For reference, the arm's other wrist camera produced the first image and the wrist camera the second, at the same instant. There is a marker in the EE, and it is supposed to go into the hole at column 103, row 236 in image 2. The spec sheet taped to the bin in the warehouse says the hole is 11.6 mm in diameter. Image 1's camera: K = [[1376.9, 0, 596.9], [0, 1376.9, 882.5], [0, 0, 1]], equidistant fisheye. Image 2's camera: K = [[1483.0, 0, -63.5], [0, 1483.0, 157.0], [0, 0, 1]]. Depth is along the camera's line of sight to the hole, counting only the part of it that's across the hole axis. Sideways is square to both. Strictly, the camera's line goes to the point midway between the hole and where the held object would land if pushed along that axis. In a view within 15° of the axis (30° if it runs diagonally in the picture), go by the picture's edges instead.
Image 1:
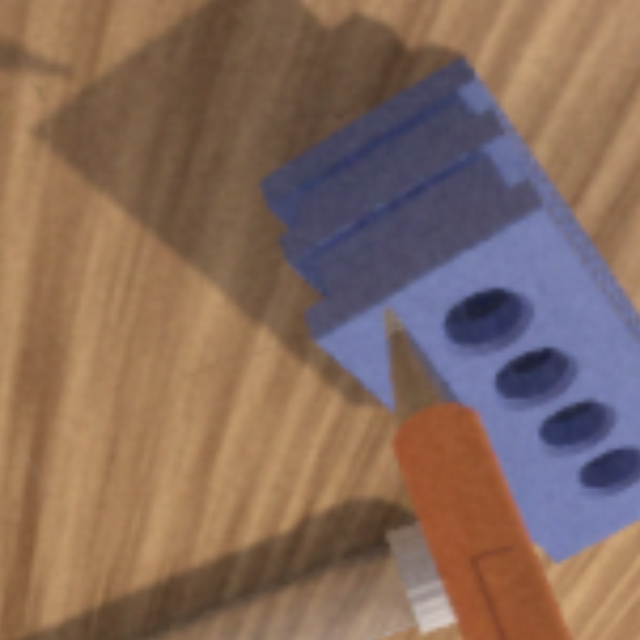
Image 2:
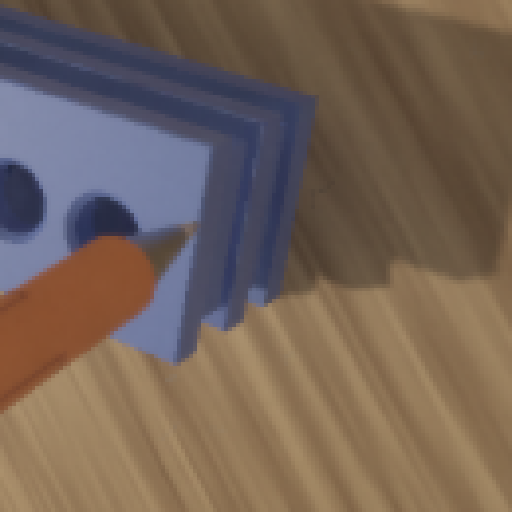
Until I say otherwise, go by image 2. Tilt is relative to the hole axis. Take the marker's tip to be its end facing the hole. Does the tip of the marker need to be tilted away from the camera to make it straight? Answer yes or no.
no

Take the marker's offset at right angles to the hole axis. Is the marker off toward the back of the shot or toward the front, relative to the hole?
Toward the front

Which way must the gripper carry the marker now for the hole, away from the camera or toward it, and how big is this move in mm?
Away from the camera, 17 mm.

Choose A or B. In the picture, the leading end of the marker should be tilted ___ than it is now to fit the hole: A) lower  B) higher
A
